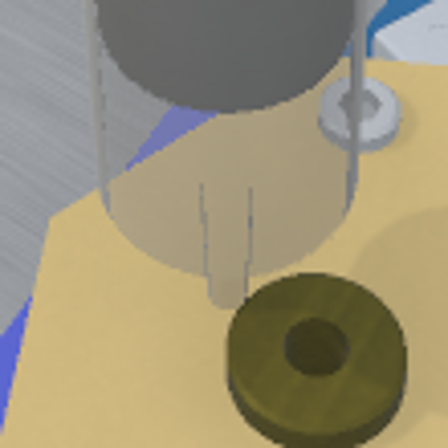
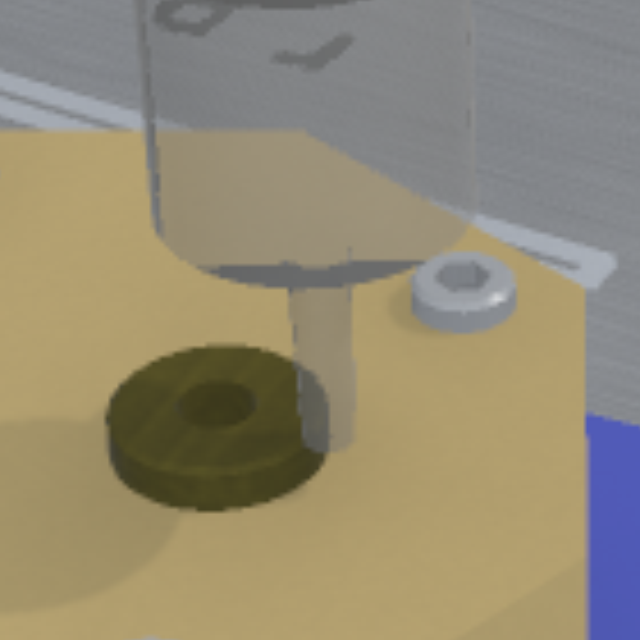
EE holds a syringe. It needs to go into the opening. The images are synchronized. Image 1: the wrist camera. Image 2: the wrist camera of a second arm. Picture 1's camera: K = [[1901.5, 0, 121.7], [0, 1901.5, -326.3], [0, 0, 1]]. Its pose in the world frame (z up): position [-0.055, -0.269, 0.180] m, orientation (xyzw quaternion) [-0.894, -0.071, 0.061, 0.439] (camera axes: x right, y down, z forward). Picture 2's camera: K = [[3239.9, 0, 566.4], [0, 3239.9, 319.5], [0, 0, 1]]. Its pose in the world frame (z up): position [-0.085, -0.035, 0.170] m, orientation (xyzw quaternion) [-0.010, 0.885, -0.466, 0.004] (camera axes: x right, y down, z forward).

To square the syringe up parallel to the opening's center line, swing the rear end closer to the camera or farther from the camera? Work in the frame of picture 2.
Closer
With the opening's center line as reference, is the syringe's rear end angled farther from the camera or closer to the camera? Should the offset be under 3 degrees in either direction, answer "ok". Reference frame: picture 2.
ok
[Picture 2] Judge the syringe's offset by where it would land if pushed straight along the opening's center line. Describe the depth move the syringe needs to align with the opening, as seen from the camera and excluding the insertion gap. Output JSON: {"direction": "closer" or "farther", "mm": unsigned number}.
{"direction": "farther", "mm": 4.4}
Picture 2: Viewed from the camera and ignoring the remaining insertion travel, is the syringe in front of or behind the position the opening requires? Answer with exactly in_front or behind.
in_front
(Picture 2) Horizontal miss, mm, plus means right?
6.4 mm
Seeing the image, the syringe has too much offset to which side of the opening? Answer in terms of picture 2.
The right
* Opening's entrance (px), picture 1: x=316, y=347
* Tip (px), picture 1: x=227, y=291
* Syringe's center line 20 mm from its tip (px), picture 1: x=226, y=124
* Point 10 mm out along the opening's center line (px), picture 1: x=318, y=263
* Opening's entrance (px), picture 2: x=216, y=404
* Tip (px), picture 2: x=328, y=438
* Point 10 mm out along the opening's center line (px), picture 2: x=206, y=262
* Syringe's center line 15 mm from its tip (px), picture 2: x=315, y=215
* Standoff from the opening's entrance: 0.2 mm
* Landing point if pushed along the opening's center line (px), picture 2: x=329, y=441
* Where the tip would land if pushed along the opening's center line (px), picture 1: x=227, y=293
